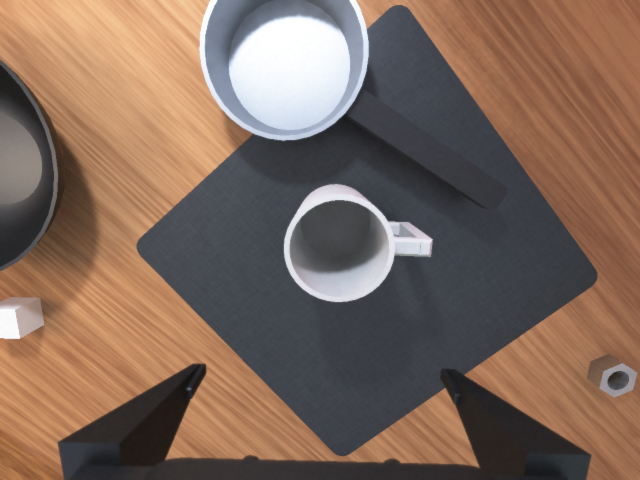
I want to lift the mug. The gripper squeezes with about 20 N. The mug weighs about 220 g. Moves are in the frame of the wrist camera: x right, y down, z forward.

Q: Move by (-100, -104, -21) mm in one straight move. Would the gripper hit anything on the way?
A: No.

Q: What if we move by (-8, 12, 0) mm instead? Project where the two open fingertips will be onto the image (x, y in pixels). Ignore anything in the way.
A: (188, 395) and (421, 400)

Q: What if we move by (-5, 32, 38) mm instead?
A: (219, 402) and (405, 406)
